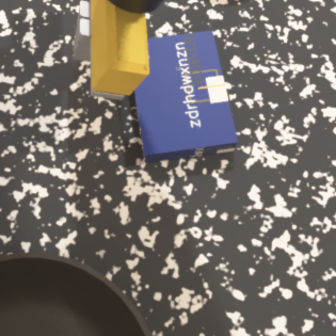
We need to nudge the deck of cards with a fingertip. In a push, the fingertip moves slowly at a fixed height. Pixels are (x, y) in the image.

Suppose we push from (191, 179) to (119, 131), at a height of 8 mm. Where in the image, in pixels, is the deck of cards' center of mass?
(179, 94)

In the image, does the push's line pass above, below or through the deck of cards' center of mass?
Below it

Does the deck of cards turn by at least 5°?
Yes
